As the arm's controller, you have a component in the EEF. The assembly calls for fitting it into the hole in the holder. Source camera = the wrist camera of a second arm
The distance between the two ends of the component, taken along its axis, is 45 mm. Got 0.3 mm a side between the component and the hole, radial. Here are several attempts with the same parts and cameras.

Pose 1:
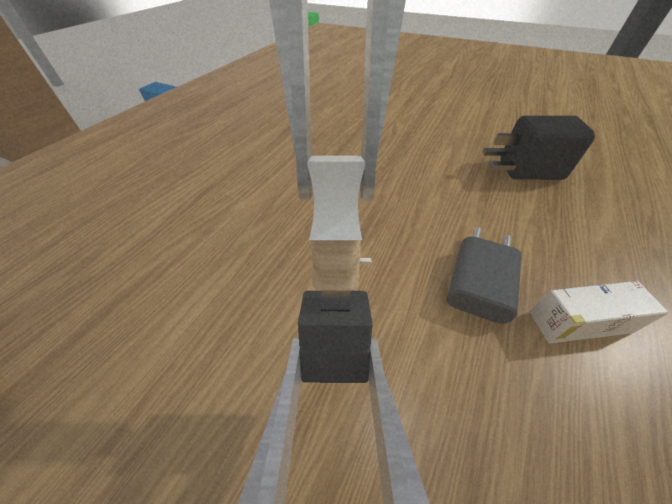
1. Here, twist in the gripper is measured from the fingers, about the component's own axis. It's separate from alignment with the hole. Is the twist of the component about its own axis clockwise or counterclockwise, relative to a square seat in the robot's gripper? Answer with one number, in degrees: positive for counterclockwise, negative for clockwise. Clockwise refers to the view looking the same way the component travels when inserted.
0
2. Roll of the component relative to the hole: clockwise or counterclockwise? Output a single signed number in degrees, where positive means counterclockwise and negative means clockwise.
0
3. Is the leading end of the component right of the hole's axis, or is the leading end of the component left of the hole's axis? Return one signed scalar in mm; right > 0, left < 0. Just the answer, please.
0.0
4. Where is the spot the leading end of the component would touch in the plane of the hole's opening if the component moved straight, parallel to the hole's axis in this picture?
(335, 305)

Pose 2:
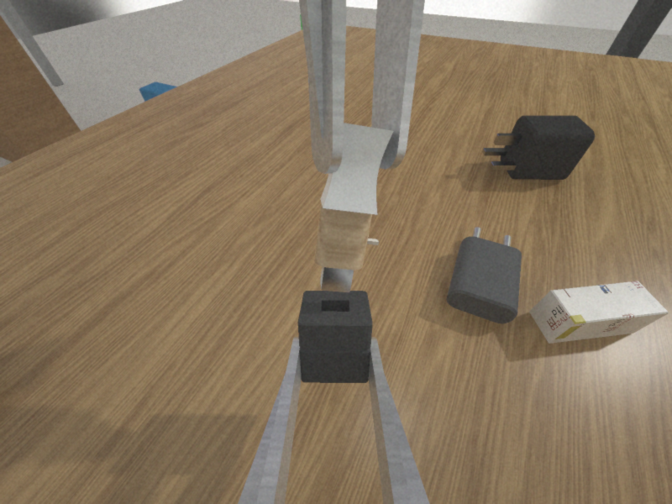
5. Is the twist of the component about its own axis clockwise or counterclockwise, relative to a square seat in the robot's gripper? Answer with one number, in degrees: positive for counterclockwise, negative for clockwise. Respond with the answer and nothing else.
-21
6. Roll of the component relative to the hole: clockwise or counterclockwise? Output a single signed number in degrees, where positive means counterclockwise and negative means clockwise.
5
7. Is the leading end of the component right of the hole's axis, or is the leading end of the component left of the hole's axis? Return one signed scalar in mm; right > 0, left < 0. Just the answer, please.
-0.3
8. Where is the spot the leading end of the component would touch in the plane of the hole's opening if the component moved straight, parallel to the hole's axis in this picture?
(334, 309)

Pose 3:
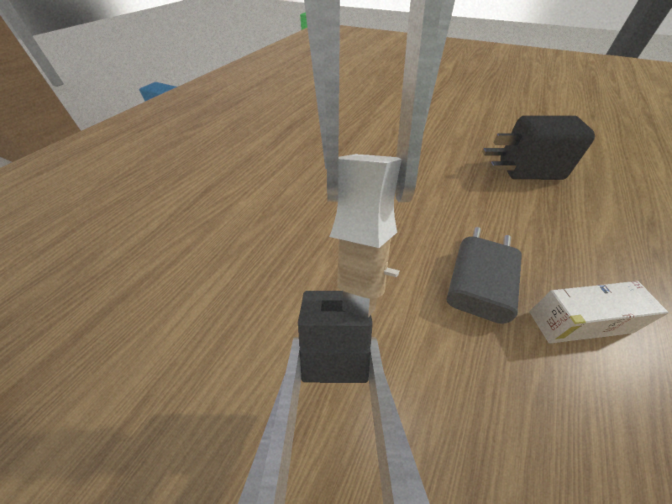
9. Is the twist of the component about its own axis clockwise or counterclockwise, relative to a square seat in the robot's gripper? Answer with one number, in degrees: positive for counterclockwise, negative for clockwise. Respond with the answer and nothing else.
-30
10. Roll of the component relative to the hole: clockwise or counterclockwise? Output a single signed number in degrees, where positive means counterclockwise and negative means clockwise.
-30
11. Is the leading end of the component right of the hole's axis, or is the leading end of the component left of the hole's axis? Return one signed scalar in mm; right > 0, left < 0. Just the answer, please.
7.6
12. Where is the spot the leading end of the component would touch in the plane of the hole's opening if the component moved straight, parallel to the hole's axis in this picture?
(358, 312)

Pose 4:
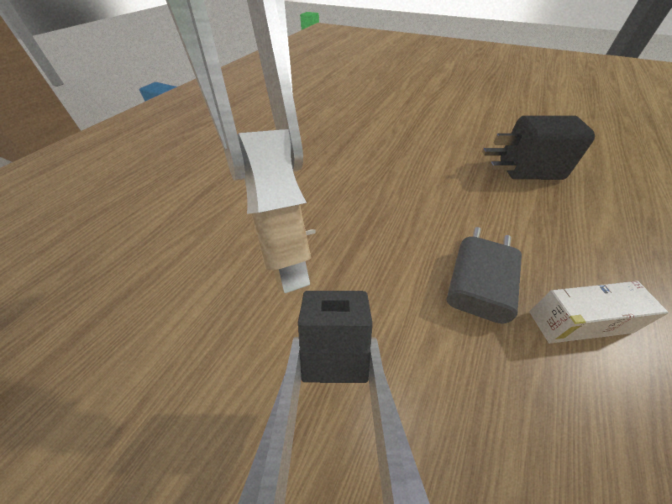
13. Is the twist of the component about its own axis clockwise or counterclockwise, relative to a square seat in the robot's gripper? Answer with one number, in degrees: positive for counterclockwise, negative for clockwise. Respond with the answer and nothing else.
5
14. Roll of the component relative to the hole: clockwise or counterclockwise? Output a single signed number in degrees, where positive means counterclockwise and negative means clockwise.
31
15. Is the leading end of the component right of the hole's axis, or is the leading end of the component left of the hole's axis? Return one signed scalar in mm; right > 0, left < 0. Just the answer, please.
-13.0
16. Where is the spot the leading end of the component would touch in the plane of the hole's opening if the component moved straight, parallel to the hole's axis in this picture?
(295, 304)

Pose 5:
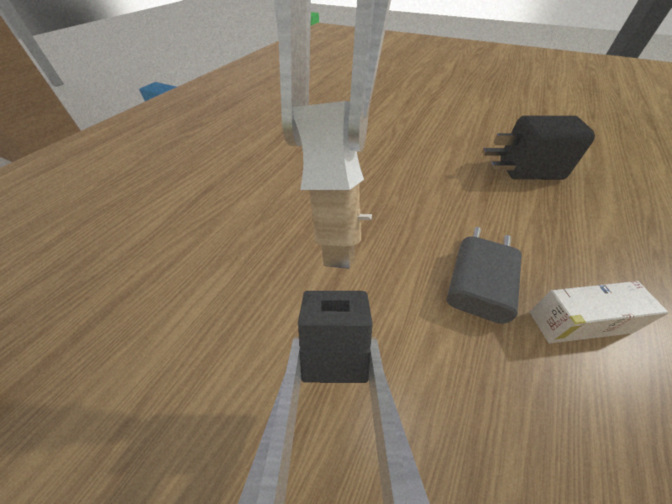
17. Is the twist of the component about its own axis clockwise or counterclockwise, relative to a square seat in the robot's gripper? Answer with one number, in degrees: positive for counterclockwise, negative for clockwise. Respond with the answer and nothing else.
-6
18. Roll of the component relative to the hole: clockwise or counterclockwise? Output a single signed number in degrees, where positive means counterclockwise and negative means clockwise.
-20
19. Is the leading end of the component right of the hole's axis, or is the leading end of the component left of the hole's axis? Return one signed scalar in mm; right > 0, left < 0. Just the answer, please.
1.3
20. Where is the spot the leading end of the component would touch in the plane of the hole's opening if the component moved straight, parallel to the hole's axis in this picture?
(339, 297)

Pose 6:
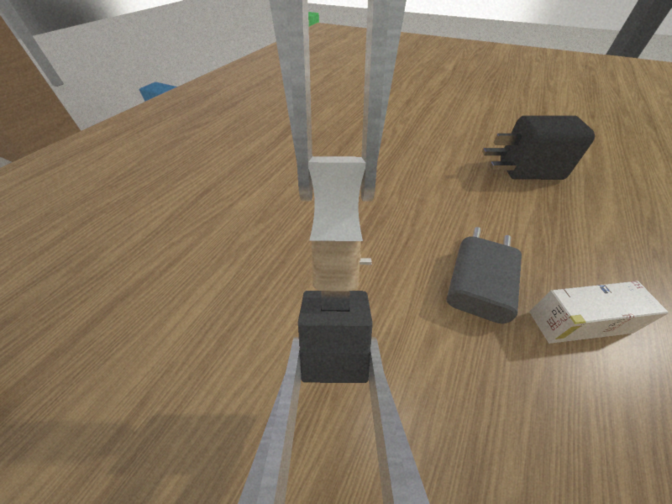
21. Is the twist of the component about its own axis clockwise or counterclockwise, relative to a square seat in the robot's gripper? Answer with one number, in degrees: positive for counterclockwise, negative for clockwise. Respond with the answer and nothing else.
0
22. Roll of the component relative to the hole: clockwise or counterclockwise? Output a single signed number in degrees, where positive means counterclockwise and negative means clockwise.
0
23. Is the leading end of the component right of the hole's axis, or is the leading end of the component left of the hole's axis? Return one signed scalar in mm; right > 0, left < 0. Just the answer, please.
0.0
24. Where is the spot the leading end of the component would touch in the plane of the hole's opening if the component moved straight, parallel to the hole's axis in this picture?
(335, 305)

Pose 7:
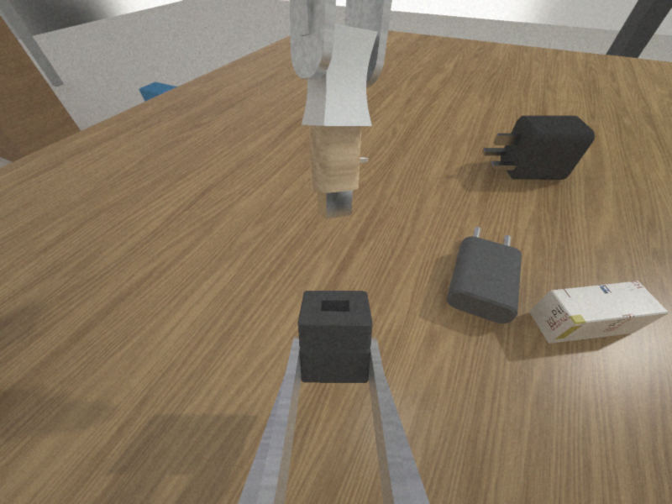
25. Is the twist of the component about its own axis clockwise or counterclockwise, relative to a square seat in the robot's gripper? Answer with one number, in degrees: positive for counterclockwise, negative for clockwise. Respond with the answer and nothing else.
-12
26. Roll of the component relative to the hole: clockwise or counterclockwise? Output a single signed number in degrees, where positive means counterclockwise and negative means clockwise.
29
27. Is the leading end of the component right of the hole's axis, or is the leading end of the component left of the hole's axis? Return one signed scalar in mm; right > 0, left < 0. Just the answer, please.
-0.4
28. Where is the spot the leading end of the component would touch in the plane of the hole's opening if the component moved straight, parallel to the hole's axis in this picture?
(334, 292)

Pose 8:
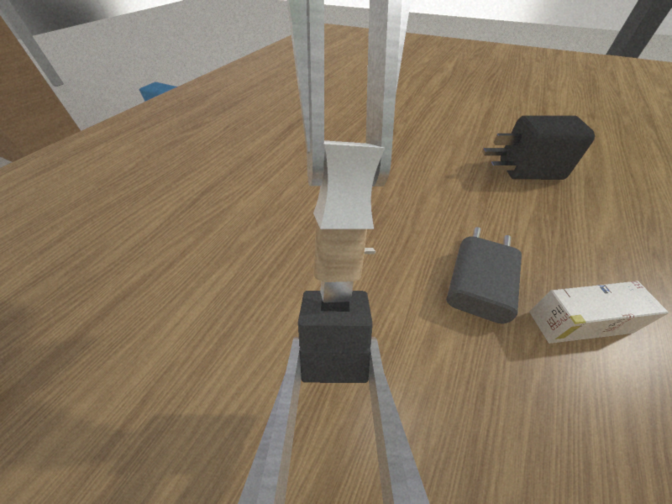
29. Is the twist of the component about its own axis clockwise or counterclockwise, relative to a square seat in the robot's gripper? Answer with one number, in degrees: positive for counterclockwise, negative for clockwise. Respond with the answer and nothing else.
0
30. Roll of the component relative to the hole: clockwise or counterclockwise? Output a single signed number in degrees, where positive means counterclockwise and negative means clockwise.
11
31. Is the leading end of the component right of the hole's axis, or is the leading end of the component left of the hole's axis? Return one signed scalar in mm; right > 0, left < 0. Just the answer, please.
0.0
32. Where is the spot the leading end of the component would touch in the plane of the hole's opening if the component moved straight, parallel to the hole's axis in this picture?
(335, 308)
